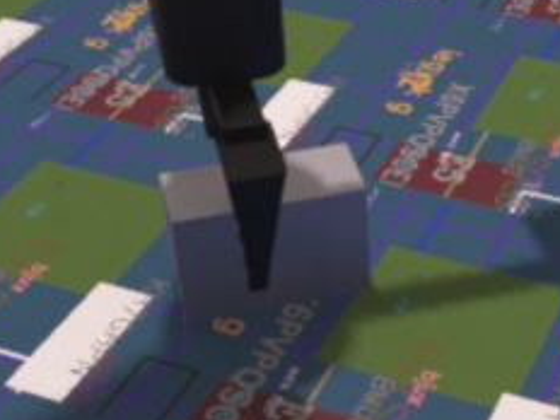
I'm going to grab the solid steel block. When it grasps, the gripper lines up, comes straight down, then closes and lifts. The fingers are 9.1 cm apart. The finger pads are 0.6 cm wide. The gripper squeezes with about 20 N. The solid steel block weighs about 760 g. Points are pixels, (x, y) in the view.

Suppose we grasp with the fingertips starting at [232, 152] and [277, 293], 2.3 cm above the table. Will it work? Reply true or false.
true
